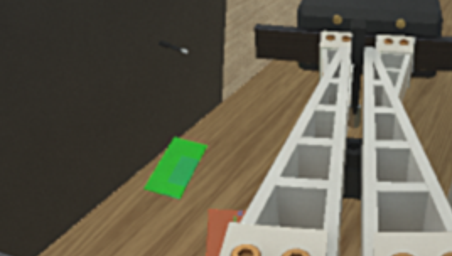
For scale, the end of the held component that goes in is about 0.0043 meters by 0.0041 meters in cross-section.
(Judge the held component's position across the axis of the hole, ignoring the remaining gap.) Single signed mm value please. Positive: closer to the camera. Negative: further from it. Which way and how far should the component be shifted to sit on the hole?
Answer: -3

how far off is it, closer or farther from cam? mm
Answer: closer, 3 mm
